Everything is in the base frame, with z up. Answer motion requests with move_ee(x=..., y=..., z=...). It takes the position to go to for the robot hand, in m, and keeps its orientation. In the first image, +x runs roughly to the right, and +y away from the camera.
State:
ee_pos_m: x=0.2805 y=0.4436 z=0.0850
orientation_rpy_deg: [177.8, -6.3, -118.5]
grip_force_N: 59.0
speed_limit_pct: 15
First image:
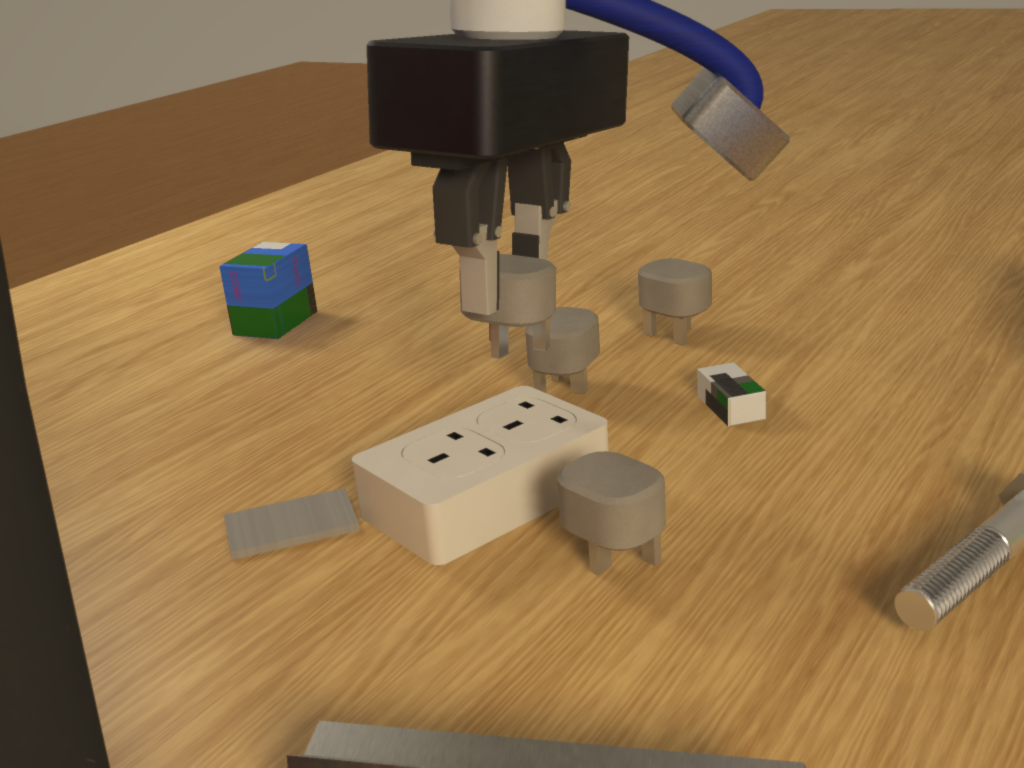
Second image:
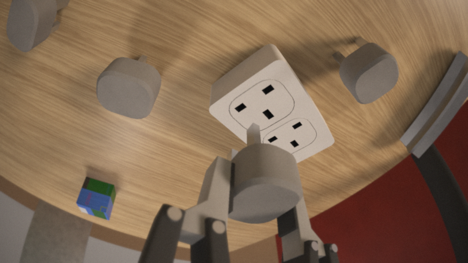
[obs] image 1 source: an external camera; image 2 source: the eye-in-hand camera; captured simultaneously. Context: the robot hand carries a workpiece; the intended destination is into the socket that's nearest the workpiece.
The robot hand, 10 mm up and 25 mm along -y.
move_ee(x=0.2805, y=0.4186, z=0.0950)

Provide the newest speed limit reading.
15%

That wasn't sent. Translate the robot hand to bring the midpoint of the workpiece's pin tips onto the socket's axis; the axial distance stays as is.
move_ee(x=0.2860, y=0.4365, z=0.0850)
